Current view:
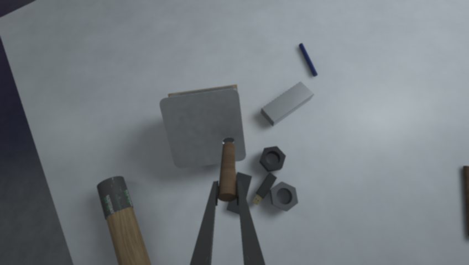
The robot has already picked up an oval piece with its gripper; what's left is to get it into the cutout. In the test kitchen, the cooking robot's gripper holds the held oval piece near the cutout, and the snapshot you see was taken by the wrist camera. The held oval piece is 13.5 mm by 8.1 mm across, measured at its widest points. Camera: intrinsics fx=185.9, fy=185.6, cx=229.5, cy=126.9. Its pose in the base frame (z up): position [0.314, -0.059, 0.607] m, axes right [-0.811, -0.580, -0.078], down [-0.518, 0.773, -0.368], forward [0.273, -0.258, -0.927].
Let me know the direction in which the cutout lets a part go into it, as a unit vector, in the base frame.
[0.42, -0.47, -0.77]
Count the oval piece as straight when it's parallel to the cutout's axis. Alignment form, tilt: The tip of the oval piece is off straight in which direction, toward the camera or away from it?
The tip is off straight by 2° toward the camera.
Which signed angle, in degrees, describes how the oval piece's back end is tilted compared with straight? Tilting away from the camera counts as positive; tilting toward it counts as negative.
+2°
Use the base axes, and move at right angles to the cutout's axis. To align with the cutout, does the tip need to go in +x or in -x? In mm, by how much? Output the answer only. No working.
-x, 1 mm
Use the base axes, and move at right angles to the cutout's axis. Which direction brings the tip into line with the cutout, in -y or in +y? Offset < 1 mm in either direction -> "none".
+y
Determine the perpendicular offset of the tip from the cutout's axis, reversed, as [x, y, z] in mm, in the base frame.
[-1.2, 2.5, -2.2]
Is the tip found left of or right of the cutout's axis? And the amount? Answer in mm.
0 mm
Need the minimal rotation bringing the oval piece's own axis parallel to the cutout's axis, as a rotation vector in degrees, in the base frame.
[2, 0, 1]
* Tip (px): (228, 145)
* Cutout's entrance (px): (228, 140)
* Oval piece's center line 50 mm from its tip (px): (227, 168)
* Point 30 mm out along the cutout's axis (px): (228, 150)
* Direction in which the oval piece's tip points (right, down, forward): [0.01, -0.33, 0.94]
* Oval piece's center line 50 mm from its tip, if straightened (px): (228, 166)
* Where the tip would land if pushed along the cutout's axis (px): (228, 138)
